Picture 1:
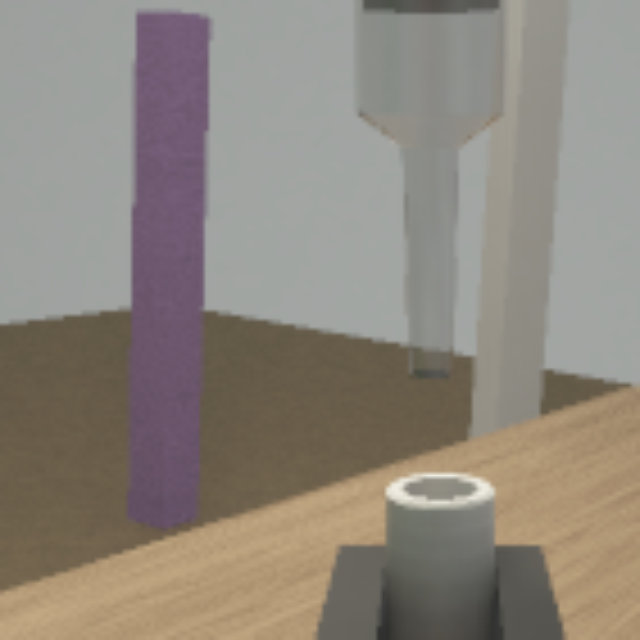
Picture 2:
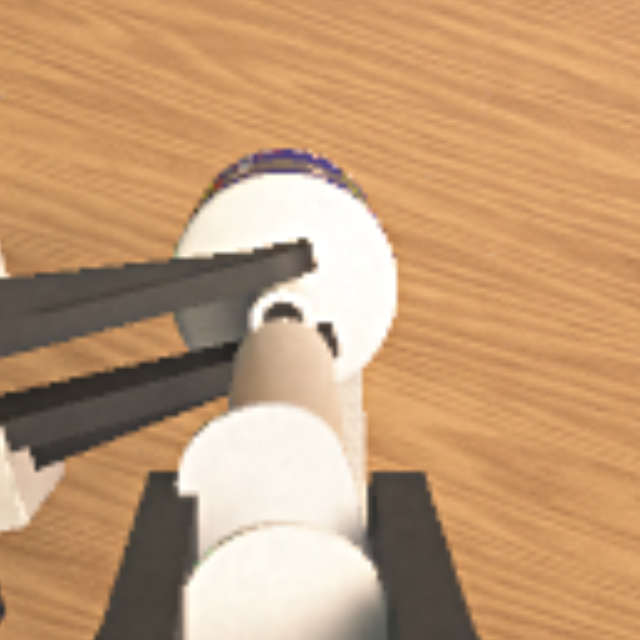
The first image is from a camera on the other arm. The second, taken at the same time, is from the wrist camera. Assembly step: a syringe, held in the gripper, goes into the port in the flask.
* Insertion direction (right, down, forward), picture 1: [0.00, 0.98, 0.20]
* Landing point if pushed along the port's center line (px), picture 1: [431, 486]
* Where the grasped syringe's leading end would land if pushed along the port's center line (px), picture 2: [283, 317]
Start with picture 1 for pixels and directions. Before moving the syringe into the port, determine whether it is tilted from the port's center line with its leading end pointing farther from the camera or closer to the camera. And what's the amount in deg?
0 deg
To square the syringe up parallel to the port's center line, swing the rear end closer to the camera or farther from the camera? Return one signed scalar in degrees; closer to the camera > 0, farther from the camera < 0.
0
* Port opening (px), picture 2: [282, 323]
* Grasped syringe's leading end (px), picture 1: [431, 373]
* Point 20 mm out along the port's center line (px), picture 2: [282, 350]
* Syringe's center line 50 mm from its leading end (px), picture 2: [284, 418]
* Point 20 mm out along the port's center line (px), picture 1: [440, 281]
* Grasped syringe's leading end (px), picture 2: [283, 331]
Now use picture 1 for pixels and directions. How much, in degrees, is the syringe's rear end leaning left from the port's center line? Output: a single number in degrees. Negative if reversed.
0
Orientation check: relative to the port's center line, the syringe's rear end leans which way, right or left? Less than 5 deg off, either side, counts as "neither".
neither
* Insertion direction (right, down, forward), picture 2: [0.03, -0.13, 0.99]
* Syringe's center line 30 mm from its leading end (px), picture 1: [430, 47]
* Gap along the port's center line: 11.1 mm
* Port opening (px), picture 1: [440, 488]
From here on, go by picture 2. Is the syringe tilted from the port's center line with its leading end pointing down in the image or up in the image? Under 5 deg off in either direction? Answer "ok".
ok
